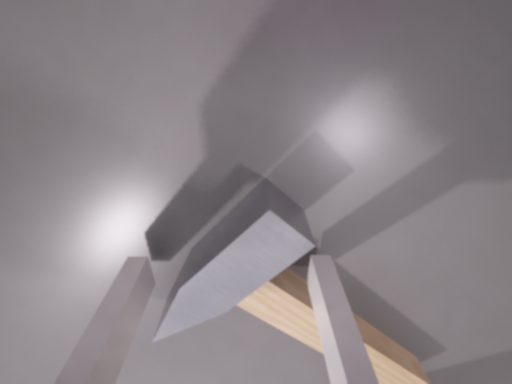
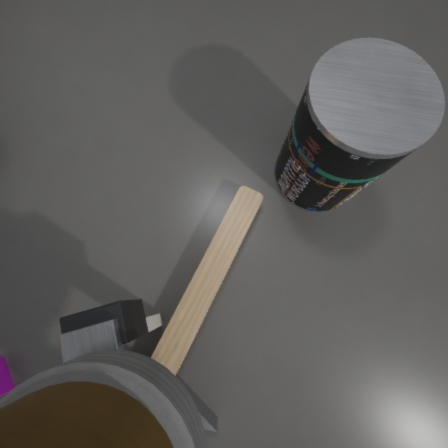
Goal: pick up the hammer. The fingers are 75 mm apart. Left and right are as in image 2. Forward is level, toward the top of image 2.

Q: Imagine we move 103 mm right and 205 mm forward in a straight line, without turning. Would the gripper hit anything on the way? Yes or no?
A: Yes
